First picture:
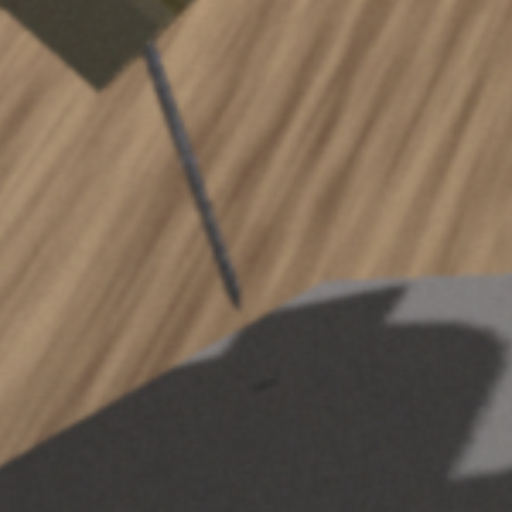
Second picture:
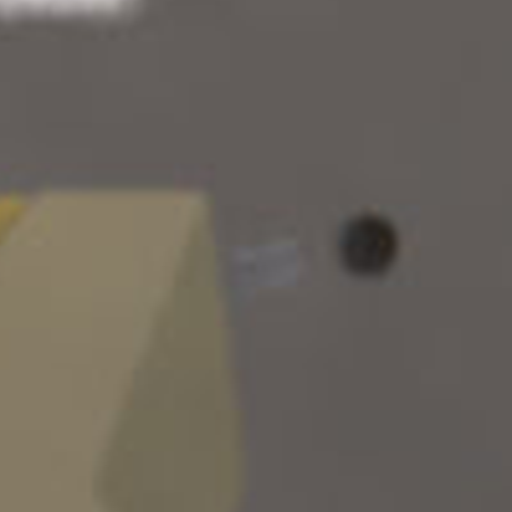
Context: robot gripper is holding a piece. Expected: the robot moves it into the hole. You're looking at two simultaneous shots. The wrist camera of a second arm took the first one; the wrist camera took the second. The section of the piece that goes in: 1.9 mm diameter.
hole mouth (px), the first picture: (261,385)
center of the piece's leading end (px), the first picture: (240,312)
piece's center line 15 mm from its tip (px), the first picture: (195,184)
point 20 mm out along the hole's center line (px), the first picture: (202,216)
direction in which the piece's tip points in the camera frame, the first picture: [0.33, 0.94, 0.09]
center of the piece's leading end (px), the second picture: (307,255)
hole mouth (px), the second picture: (366,247)
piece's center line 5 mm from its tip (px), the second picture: (268,267)
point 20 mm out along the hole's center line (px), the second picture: (210,298)
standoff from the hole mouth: 8.6 mm
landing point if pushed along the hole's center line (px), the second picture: (367,236)
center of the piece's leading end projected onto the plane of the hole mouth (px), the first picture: (265,384)
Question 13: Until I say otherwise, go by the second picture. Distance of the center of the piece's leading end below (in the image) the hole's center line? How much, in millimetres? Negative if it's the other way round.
-0.5
